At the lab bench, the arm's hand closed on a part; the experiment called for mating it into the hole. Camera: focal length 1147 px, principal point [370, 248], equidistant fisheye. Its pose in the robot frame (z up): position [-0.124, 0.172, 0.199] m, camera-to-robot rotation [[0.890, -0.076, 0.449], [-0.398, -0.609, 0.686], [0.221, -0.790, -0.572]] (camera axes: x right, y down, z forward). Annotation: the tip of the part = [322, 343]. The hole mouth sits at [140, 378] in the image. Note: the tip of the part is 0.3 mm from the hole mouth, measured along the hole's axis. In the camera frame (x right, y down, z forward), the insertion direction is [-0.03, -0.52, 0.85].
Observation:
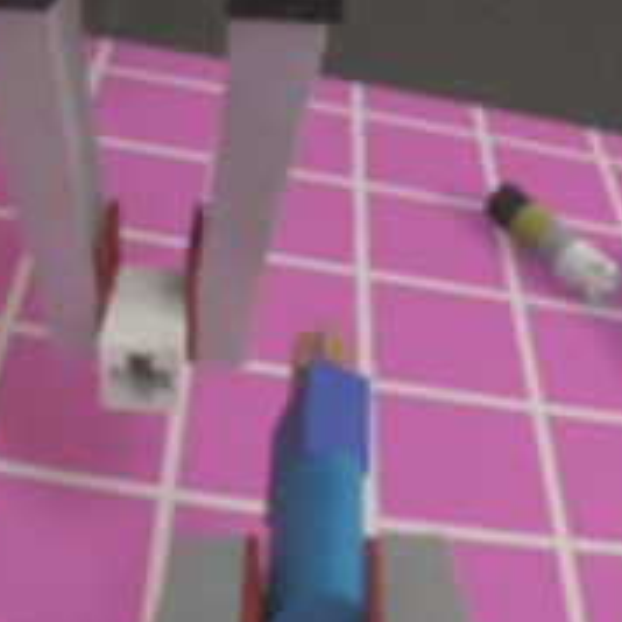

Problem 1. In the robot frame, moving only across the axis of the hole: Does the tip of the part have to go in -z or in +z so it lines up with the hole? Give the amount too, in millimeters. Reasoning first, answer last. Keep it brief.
Move right ≈ -29.6 mm, along [0.92, -0.40, 0.05]
Move away from the camera ≈ 12.4 mm, along [0.02, -0.10, -0.99]
z: -29.6 × 0.05 + 12.4 × -0.99 = -13.8 mm
Answer: -z, 13.8 mm
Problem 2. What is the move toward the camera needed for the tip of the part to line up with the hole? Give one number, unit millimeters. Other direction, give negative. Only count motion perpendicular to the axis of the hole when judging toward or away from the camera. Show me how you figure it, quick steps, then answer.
Leading end at [322, 343], hole at [140, 378]
Gap along the axis ≈ 0.3 mm
Pushed straight in, it lands at [322, 342]
Its miss has a component of 58.8 px toward the camera
Scale that way ≈ 4.75 px/mm
Offset = 58.8 / 4.75 = 12.4 mm
Answer: -12.4
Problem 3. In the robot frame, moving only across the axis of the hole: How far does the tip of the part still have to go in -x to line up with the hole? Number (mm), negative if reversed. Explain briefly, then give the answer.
Move right ≈ -29.6 mm, along [0.92, -0.40, 0.05]
Move away from the camera ≈ 12.4 mm, along [0.02, -0.10, -0.99]
x: -29.6 × 0.92 + 12.4 × 0.02 = -27.0 mm
Answer: +27.0
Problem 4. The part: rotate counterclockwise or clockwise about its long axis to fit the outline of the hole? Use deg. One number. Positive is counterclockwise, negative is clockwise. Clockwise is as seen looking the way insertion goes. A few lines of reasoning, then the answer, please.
Across its leading end, its midline runs from [297, 335] to [346, 352]
Matched to the hole, that would run from [295, 342] to [348, 345]
So it's rolled about 19° clockwise
Answer: +19
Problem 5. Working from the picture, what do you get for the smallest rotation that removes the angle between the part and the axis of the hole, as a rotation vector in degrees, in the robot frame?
[-1, 1, 1]
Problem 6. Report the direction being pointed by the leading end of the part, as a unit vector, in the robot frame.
[0.41, 0.91, -0.06]
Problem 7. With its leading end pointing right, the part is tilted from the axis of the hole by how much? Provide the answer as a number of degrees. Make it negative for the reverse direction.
+1
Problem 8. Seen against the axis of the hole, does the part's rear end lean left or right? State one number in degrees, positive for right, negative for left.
-1
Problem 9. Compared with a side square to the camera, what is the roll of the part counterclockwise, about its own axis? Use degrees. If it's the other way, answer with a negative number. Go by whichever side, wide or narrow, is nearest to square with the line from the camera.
-21
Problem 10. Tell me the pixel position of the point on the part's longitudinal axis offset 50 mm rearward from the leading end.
[312, 573]
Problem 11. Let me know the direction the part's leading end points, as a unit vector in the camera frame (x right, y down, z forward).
[-0.01, -0.54, 0.84]
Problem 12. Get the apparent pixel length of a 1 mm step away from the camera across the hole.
4.6
